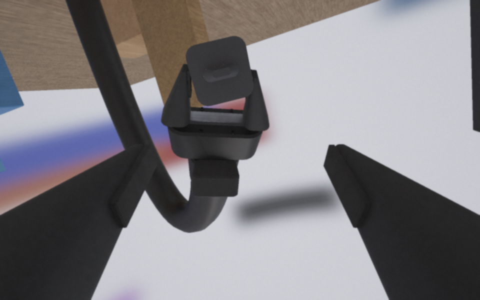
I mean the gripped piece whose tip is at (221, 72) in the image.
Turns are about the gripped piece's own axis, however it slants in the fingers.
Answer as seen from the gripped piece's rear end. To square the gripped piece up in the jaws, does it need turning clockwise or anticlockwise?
anticlockwise
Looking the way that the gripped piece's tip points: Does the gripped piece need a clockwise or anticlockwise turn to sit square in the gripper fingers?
anticlockwise
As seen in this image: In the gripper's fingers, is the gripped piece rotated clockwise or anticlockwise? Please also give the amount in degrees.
anticlockwise, 17 deg
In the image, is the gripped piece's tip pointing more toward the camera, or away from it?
toward
